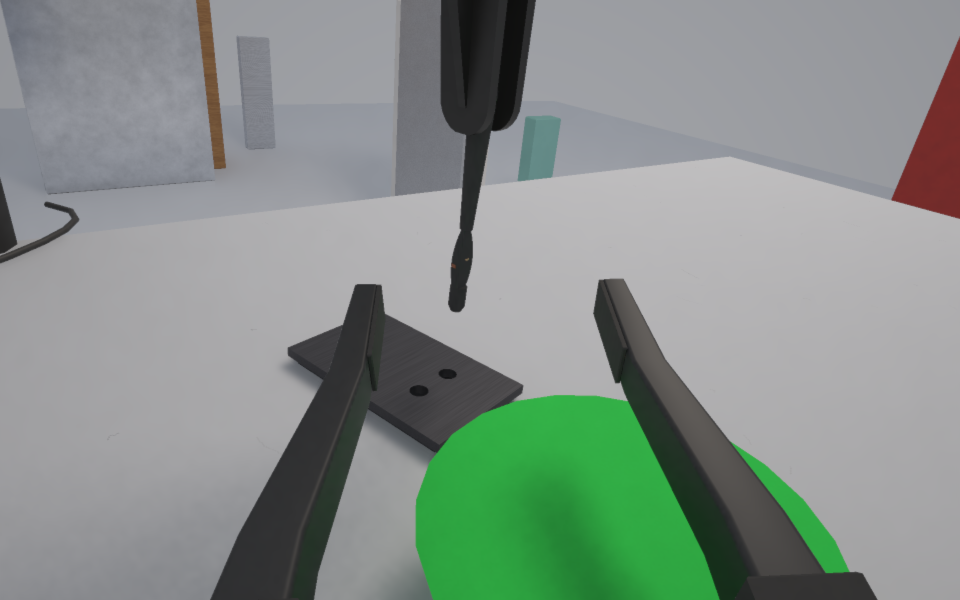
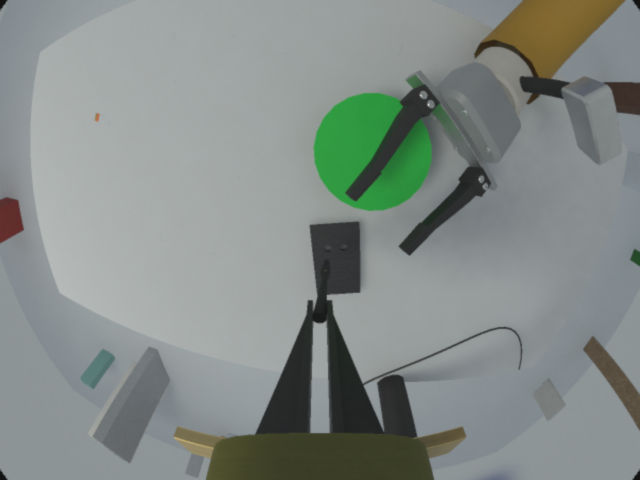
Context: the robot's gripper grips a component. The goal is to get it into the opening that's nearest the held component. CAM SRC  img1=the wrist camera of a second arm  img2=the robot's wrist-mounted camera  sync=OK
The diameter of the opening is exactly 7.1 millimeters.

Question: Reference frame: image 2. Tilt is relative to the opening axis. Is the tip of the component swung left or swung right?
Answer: It's swung right.

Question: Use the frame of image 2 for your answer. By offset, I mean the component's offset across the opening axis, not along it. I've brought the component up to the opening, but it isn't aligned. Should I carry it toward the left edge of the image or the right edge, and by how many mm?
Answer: The right edge, 0.8 mm

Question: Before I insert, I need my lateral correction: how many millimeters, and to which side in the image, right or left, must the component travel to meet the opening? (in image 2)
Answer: 0.8 mm, right

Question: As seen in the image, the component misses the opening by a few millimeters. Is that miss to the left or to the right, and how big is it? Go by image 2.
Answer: To the left, 0.8 mm
